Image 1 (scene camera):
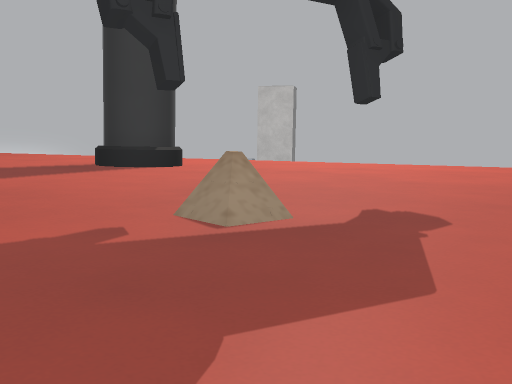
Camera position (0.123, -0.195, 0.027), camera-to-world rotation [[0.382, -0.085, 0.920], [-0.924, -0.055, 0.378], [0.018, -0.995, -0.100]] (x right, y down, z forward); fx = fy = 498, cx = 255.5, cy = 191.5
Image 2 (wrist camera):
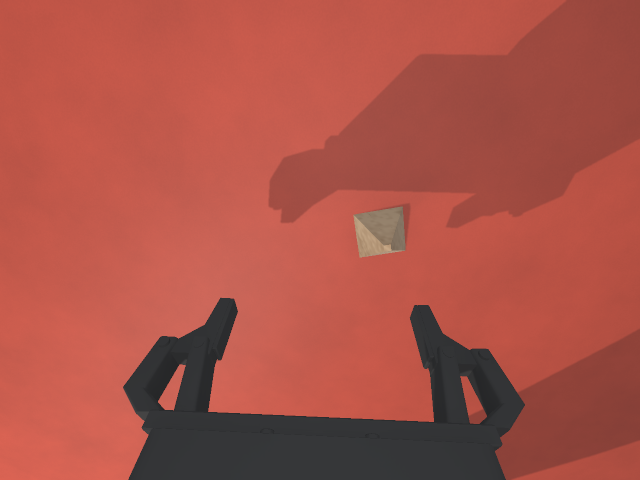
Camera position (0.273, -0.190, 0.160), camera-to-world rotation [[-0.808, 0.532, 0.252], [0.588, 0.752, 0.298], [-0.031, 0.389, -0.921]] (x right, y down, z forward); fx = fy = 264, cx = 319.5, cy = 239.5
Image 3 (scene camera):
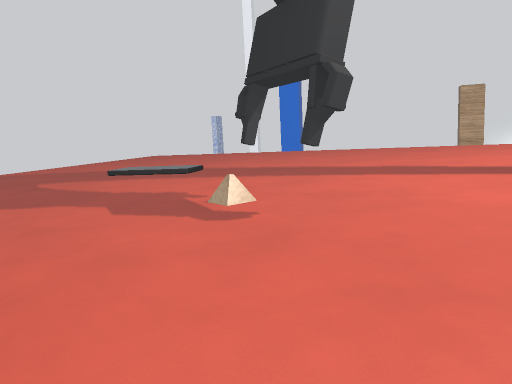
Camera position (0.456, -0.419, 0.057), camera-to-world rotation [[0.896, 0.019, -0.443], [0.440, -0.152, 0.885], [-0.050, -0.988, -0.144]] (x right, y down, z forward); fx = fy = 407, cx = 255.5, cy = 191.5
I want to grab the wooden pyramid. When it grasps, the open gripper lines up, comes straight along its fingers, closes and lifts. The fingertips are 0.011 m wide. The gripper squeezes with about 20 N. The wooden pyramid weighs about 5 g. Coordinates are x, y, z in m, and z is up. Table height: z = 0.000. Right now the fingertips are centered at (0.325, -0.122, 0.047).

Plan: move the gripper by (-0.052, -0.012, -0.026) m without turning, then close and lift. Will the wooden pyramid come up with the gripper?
No

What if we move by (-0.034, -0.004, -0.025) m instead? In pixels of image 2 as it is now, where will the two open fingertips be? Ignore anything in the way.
(289, 245) and (449, 250)

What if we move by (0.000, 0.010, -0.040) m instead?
(265, 278) and (401, 282)
